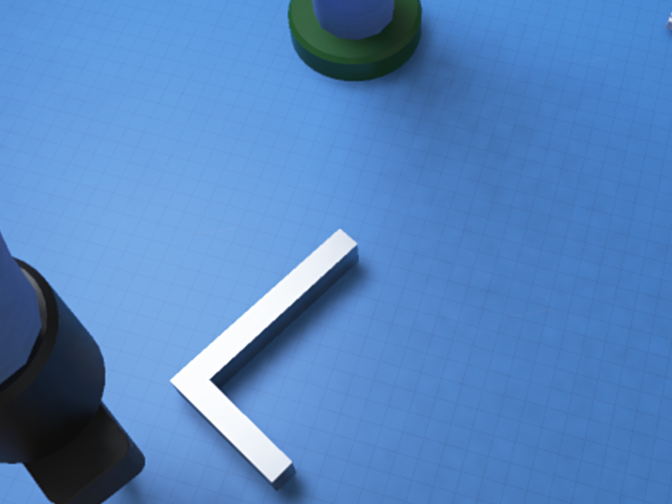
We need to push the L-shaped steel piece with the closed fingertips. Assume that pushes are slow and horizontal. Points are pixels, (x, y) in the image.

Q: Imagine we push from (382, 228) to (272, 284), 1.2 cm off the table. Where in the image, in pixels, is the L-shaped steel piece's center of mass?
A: (260, 355)

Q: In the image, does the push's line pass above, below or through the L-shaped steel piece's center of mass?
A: Above it

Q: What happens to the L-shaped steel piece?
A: It slides, and turns counterclockwise by about 15° (seen from above).
